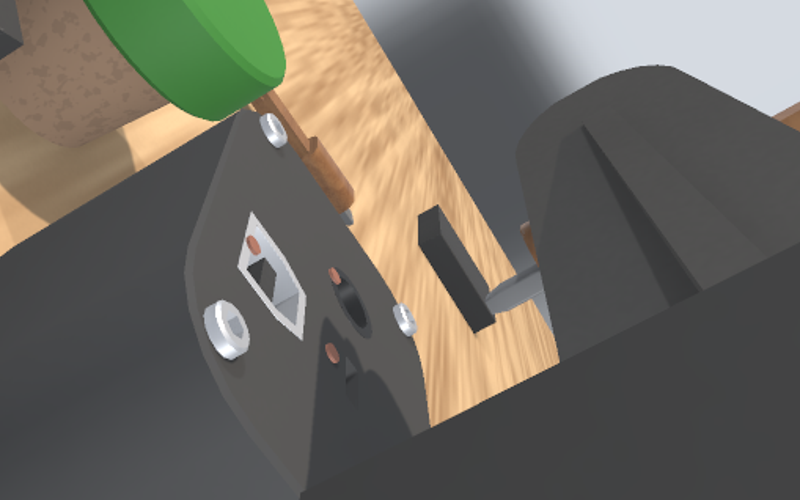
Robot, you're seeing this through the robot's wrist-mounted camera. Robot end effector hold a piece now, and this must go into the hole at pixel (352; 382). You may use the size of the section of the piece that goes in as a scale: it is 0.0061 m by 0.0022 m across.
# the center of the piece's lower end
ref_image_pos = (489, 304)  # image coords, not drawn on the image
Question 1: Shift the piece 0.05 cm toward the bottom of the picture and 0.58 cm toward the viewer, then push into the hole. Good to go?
No. Roll the piece 25.5° anticlockwise, as seen from its tail end. Then make that move, and guide it straight in.
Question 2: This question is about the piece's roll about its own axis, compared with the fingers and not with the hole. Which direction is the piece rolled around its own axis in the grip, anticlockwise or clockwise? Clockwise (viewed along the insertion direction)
clockwise
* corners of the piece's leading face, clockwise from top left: (487, 294), (494, 307), (492, 315), (484, 301)
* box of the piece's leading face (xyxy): [484, 294, 494, 315]
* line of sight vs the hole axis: 71.7°
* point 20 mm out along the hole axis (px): (526, 291)
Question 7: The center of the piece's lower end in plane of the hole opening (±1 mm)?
no
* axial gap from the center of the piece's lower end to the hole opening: 1.53 cm
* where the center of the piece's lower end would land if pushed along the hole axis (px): (365, 370)
